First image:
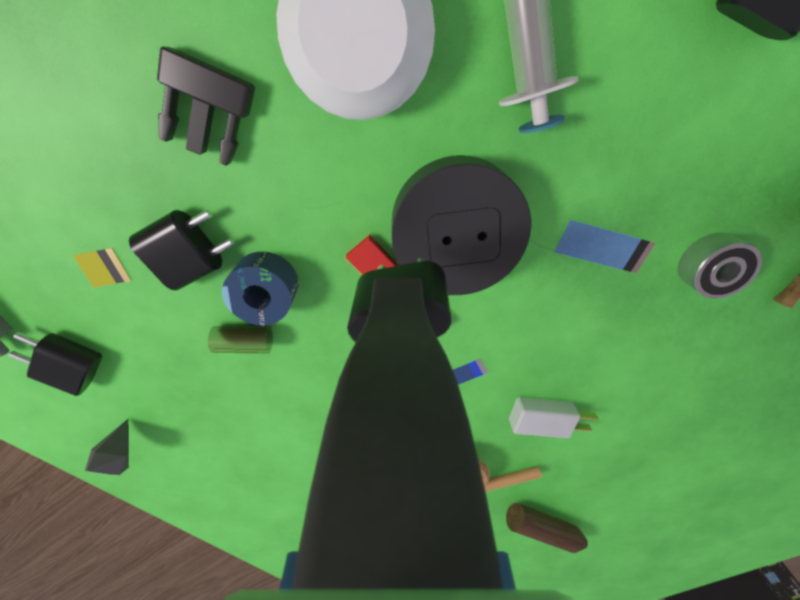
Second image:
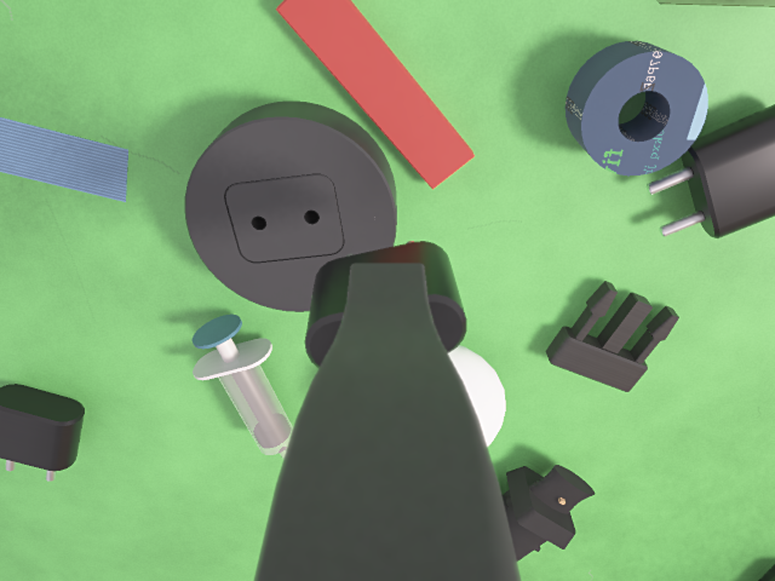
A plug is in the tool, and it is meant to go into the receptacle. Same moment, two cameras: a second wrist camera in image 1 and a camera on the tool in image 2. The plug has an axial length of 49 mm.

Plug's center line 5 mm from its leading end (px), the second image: [381, 259]
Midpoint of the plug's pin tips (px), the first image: [401, 265]
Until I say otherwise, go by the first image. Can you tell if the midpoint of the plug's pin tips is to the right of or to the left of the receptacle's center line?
Left
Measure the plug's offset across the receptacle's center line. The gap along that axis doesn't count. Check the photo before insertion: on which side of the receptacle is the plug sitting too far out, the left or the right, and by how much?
The left, 34 mm
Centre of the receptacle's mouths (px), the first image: [464, 238]
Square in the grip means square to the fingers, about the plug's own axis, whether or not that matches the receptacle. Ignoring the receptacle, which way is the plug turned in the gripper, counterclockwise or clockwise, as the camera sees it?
It's turned counterclockwise in the gripper.
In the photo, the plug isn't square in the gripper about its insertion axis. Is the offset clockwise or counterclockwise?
Counterclockwise
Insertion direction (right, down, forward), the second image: [0.01, -0.51, 0.86]
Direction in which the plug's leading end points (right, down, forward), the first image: [0.03, -0.54, 0.84]
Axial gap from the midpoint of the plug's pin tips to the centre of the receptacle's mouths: 29 mm
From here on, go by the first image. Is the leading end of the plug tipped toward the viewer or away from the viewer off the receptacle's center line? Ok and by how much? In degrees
Toward, 1°
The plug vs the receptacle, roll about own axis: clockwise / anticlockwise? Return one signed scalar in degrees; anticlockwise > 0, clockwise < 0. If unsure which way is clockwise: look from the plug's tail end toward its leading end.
5
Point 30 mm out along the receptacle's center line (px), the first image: [474, 262]
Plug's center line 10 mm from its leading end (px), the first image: [401, 275]
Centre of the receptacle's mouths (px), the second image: [285, 220]
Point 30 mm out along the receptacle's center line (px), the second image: [270, 259]
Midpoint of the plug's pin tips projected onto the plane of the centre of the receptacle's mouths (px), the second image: [382, 215]
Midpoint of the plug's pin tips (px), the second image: [381, 252]
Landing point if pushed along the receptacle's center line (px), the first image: [400, 241]
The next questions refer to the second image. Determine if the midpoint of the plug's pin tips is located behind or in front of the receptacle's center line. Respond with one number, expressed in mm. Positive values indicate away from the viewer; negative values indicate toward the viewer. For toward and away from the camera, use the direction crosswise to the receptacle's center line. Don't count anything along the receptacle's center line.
-10
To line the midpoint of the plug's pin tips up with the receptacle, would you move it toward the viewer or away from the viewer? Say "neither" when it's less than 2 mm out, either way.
Away
